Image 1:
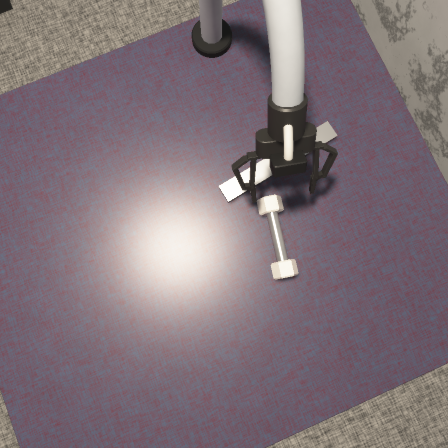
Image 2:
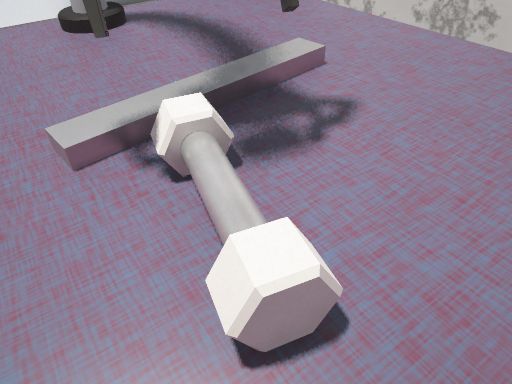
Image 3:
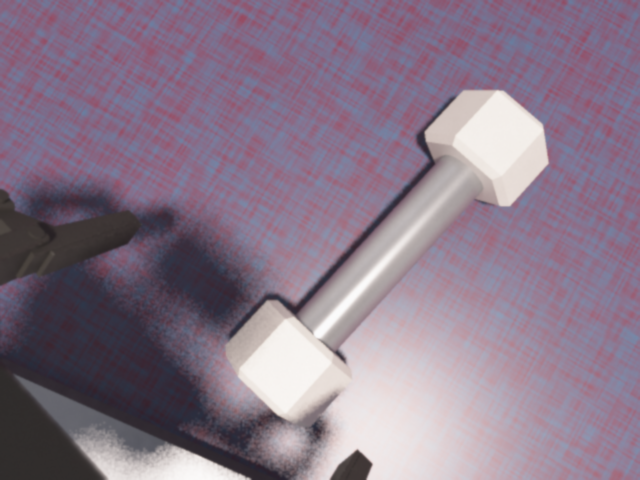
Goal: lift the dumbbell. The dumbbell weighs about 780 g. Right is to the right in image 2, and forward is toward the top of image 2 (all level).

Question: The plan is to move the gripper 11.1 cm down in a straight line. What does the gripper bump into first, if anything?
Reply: The table
